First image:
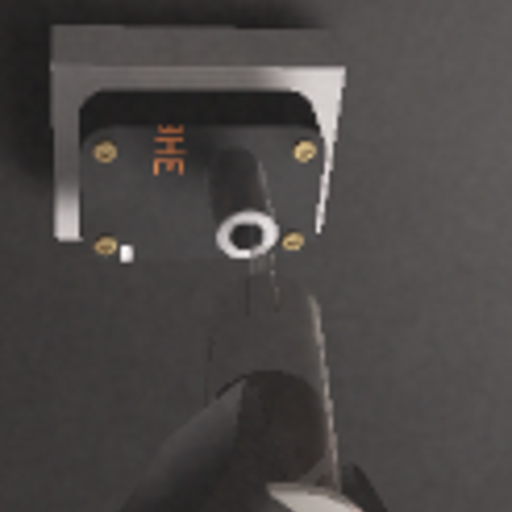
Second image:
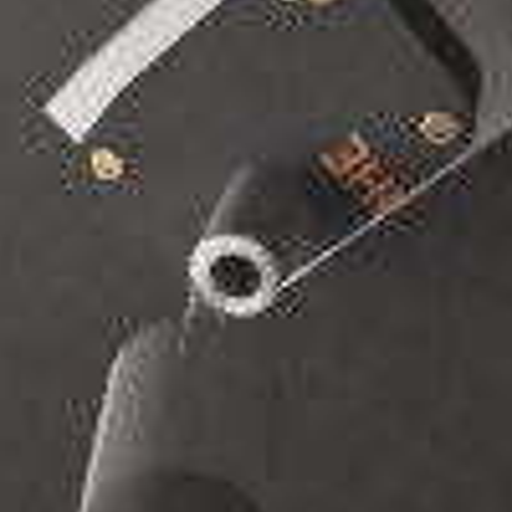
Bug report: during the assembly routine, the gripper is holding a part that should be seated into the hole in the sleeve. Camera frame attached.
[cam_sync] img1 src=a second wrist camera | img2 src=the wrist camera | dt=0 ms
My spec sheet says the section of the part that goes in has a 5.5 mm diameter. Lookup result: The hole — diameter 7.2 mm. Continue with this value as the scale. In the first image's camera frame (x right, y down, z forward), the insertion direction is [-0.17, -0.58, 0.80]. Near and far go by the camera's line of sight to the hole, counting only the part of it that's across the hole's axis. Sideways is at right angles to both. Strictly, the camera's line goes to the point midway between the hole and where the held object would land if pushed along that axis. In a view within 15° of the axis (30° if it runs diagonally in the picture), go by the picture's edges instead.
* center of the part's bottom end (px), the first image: (260, 252)
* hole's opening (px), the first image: (247, 236)
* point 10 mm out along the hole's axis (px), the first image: (253, 268)
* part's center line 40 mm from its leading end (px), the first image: (266, 384)
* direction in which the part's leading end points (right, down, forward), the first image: [-0.06, -0.48, 0.88]
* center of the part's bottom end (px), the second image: (208, 291)
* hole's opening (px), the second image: (234, 276)
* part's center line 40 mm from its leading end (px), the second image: (184, 489)
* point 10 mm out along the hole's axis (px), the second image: (217, 315)
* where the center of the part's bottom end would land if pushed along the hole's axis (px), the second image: (215, 278)
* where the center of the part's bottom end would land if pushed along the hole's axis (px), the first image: (258, 241)

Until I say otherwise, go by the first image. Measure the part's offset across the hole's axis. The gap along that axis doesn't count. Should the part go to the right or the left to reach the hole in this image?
The left

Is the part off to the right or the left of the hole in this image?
The right

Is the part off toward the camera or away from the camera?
away from the camera

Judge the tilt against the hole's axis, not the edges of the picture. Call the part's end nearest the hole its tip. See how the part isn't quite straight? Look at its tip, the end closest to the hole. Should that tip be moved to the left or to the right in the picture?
Left

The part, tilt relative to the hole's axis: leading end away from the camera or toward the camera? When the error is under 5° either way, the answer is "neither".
away

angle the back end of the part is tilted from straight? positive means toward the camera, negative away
+8°
